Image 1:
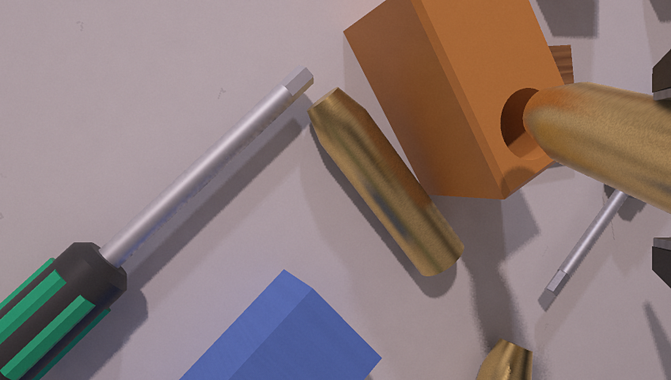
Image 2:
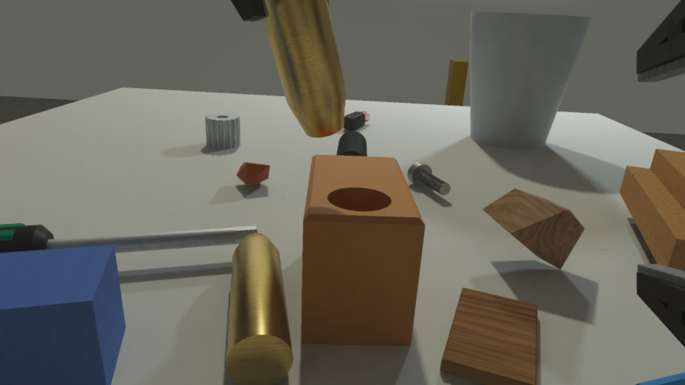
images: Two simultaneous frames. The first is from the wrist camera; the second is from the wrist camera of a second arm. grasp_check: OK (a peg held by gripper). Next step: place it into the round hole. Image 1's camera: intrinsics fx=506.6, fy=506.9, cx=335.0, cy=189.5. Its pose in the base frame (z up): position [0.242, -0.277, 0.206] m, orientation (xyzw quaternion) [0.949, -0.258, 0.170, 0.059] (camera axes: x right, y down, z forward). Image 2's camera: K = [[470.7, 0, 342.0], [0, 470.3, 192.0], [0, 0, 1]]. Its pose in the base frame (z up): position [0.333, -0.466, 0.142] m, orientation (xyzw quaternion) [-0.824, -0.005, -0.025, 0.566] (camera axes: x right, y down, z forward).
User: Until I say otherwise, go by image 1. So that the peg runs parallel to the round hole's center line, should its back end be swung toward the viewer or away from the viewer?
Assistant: away
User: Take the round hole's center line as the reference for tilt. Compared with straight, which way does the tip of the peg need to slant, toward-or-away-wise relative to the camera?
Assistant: Toward the camera
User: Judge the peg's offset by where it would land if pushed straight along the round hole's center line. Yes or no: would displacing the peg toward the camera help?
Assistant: No
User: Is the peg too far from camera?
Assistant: No
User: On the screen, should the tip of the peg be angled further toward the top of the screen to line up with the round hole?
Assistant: No
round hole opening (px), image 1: (529, 124)
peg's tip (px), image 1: (546, 113)
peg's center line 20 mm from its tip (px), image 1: (603, 132)
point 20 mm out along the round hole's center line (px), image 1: (583, 116)
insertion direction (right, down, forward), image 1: [-0.35, -0.02, 0.94]
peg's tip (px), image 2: (324, 128)
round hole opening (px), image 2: (359, 198)
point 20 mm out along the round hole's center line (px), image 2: (363, 141)
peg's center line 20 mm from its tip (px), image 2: (310, 71)
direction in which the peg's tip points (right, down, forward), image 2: [0.20, 0.81, 0.55]
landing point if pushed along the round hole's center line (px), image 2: (322, 189)
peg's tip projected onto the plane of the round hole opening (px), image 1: (490, 122)
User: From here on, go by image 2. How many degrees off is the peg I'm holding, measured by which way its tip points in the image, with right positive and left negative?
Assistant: 13.9°
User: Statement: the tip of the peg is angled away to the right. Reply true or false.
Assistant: true
